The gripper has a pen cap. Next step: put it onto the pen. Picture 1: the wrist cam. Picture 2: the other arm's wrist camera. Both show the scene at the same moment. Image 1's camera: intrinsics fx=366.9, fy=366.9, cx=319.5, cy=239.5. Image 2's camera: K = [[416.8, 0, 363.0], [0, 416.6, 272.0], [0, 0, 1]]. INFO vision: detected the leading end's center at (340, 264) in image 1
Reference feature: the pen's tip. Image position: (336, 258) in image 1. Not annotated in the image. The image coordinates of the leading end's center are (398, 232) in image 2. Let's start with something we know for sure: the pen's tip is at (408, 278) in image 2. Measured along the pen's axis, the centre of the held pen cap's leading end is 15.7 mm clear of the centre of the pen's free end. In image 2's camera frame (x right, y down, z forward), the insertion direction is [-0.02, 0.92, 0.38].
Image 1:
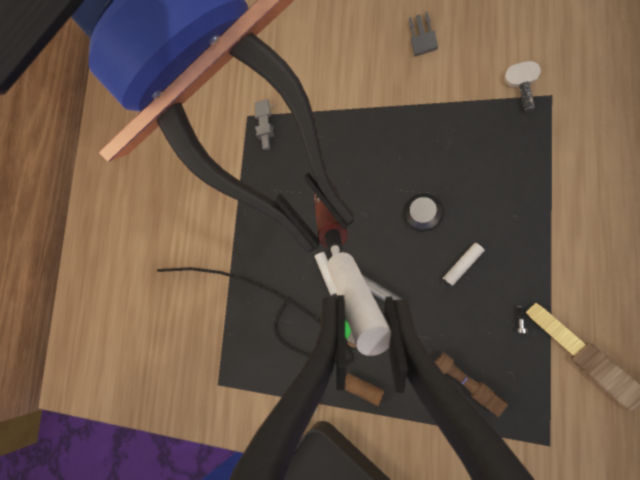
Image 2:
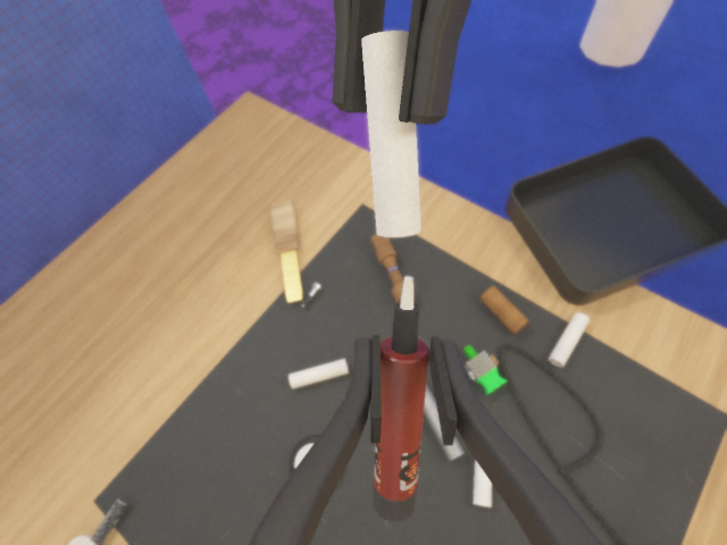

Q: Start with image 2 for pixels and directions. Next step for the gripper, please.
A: Tilt the pen cap's tail end 7 degrees right and 4 degrees towards the camera, pivoting on its leading end. Shift the pen cap 3.6 mm right and 5.4 mm away from the camera. Then guide it straight on.
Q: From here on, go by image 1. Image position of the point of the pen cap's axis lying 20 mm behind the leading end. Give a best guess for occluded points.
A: (352, 290)
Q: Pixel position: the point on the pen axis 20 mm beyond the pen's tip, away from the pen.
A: (340, 282)
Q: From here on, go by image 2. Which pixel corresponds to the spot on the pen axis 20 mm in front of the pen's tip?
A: (413, 213)
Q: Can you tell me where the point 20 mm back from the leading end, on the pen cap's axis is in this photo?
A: (394, 158)
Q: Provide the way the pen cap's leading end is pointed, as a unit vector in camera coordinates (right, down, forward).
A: [0.09, 0.95, 0.30]
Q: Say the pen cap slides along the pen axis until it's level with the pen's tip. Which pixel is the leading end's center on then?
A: (396, 284)
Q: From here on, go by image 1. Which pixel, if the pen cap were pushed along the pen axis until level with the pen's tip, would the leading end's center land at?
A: (337, 247)
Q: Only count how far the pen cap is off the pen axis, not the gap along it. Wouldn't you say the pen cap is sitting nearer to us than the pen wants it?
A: Yes
